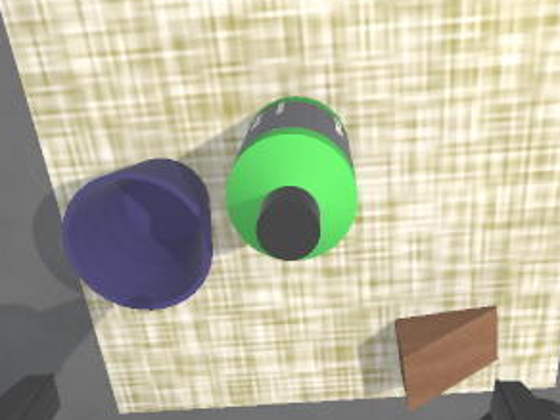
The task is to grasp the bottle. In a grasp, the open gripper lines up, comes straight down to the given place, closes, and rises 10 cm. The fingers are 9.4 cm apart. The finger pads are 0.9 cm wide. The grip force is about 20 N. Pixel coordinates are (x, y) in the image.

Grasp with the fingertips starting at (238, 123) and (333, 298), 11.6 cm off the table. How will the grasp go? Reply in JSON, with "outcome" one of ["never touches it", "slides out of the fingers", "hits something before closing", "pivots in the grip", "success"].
{"outcome": "success"}
